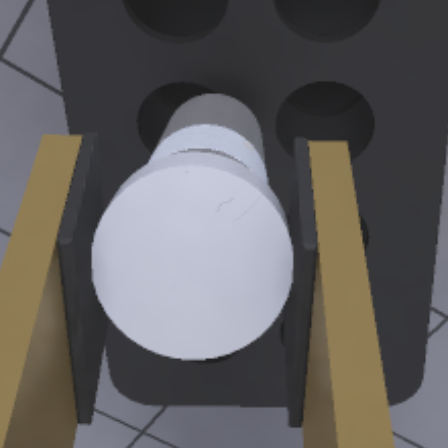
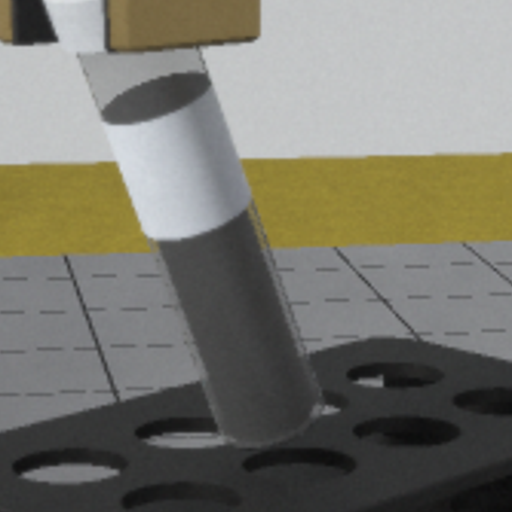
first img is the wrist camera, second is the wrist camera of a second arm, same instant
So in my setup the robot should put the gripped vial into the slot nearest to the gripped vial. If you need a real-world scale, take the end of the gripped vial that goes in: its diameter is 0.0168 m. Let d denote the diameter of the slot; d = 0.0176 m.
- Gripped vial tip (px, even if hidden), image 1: (213, 141)
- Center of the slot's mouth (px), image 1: (186, 126)
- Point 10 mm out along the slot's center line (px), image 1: (180, 155)
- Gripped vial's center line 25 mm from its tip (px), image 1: (209, 168)
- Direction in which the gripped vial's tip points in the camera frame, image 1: [-0.03, -0.28, 0.96]
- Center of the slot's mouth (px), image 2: (300, 464)
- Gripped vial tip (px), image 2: (274, 422)
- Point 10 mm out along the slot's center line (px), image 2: (300, 401)
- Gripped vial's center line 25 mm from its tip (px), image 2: (224, 284)
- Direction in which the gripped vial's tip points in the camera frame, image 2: [0.27, 0.87, 0.41]
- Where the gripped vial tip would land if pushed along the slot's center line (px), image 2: (274, 457)
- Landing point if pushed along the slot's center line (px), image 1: (216, 125)
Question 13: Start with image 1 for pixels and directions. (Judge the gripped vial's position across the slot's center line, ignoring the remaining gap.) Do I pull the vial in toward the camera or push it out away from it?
Push it out away from the camera, 1.3 mm.
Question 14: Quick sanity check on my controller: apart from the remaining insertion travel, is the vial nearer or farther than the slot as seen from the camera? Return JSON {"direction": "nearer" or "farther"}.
{"direction": "nearer"}
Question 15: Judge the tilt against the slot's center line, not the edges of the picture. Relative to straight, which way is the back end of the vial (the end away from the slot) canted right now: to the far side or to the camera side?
Camera side
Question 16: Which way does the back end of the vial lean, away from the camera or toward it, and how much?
Toward the camera, 22 degrees.
